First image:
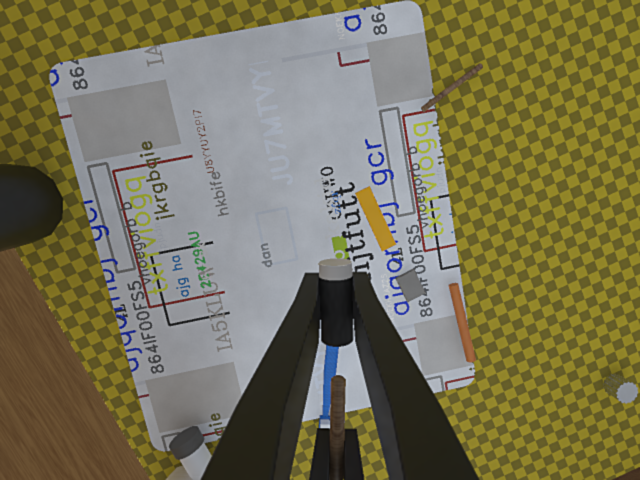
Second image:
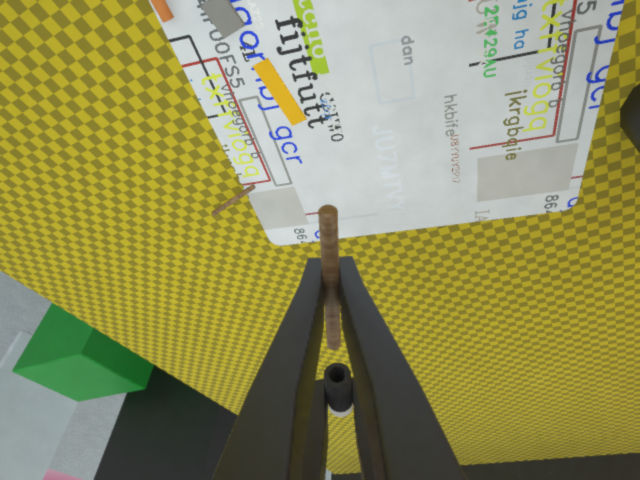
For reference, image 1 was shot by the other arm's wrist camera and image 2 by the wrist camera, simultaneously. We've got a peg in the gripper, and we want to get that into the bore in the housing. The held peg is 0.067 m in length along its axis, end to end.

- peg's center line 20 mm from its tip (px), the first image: [337, 426]

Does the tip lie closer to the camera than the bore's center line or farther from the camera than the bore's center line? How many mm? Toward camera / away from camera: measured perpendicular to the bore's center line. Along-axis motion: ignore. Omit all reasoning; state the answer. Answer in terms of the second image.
3.8 mm farther

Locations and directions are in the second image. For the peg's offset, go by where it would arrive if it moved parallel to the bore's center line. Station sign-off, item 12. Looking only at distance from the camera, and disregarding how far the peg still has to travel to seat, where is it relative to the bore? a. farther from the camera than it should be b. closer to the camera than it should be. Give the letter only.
a
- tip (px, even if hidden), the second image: [334, 345]
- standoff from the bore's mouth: 16.1 mm
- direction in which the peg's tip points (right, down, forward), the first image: [0.02, -0.98, -0.21]
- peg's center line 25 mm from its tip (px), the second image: [332, 304]

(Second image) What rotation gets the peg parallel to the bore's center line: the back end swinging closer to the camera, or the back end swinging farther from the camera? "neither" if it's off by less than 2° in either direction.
neither

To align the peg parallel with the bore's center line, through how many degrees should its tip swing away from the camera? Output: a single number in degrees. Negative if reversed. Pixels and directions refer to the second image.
1
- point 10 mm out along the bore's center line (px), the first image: [337, 367]
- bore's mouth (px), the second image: [337, 374]

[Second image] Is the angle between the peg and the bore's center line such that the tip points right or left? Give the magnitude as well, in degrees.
3° left

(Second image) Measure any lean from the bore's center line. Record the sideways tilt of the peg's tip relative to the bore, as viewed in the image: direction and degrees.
Left, 3°
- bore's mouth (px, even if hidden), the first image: [337, 340]
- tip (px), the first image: [338, 377]
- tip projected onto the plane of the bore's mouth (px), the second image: [336, 365]
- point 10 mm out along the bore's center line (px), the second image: [335, 361]
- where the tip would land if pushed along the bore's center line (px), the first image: [337, 336]
